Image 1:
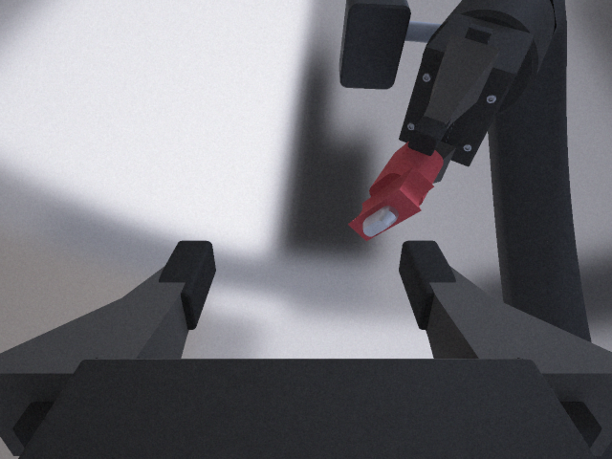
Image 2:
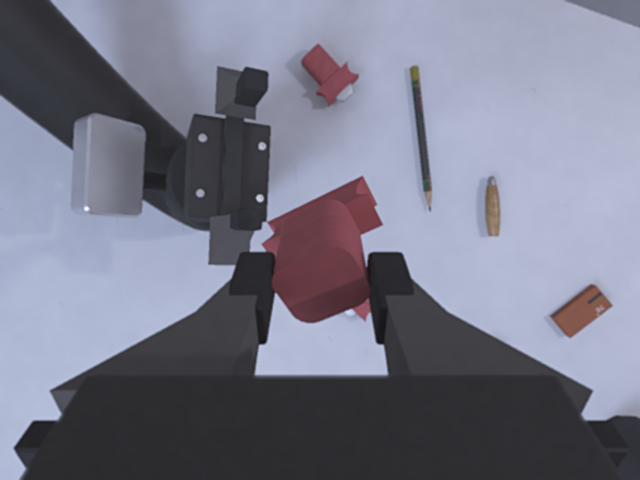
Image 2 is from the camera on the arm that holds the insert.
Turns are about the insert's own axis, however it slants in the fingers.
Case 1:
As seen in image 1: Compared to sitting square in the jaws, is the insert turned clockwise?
yes
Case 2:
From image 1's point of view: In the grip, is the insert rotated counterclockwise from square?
no
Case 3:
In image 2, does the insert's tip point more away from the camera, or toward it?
away
